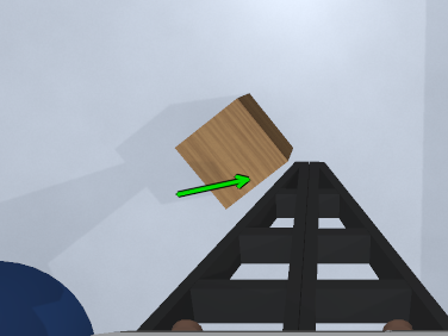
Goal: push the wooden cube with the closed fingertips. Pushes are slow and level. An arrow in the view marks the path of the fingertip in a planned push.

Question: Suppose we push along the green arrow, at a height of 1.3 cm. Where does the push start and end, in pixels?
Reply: From [178, 194] to [247, 179]

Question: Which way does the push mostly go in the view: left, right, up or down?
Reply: right

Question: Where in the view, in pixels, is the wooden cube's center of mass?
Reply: [238, 147]

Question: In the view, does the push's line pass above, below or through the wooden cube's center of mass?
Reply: Below it

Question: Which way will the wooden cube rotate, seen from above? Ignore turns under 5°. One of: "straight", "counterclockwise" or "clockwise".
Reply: counterclockwise
